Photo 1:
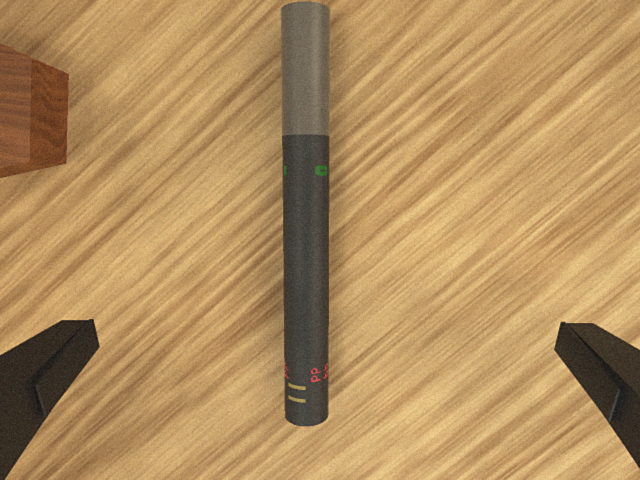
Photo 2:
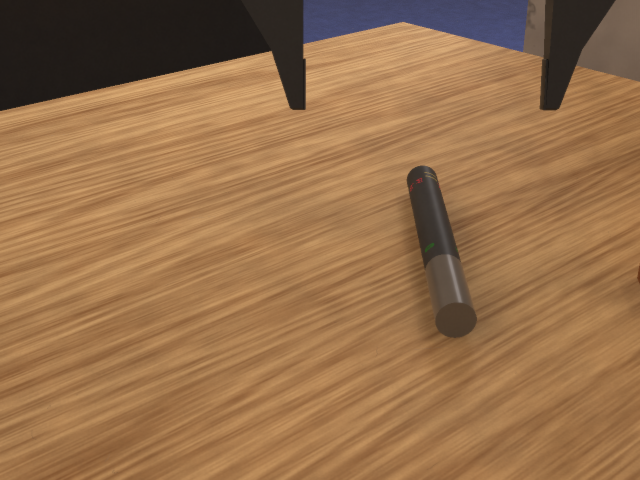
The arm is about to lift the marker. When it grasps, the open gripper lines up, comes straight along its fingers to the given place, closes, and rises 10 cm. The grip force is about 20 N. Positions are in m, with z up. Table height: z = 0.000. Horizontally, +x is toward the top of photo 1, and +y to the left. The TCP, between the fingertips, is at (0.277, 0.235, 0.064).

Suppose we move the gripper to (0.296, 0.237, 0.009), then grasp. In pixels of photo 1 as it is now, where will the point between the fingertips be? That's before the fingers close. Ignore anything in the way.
(317, 226)

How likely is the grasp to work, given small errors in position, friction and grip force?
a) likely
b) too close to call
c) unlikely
a
